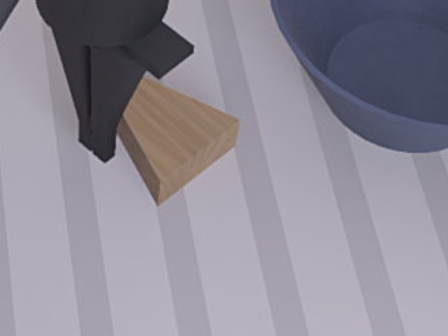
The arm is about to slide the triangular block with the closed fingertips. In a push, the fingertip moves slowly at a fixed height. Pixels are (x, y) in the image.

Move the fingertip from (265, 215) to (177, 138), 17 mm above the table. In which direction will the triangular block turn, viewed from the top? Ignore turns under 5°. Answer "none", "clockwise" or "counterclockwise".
none
